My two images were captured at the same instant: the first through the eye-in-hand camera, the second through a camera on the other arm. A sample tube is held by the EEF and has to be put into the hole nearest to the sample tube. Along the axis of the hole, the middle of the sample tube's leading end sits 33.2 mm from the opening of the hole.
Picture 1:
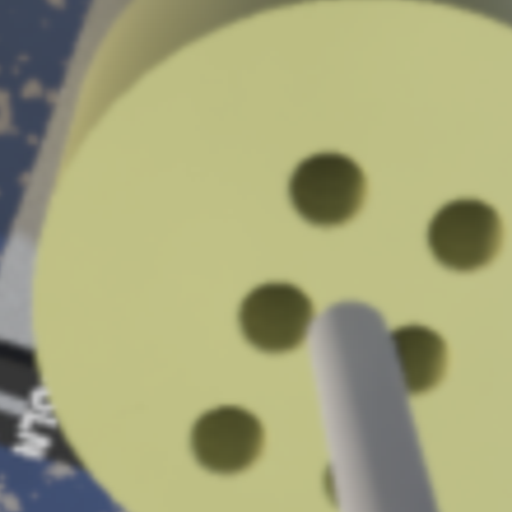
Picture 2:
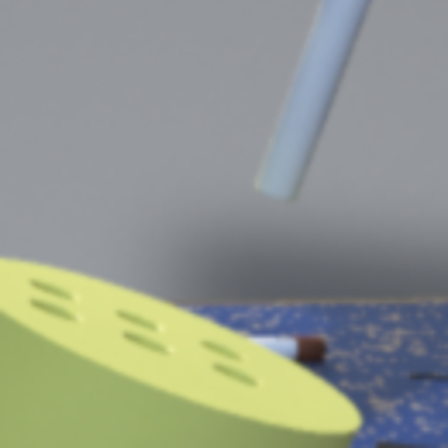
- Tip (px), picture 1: (347, 332)
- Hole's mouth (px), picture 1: (328, 189)
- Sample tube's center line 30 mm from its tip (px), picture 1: (387, 499)
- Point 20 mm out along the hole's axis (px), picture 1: (336, 254)
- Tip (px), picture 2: (274, 194)
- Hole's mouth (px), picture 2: (224, 351)
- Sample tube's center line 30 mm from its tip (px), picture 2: (330, 42)
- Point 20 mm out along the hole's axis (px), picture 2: (261, 260)
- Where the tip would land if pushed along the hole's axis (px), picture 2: (212, 348)
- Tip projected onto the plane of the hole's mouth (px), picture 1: (332, 214)

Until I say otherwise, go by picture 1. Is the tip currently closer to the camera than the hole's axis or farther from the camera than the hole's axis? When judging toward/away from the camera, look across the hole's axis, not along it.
Farther

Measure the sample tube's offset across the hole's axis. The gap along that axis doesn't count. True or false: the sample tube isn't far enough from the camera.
False

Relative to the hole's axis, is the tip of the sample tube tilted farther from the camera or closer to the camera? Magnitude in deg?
Closer, 5 degrees

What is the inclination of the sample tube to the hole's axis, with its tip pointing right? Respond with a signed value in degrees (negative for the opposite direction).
-3
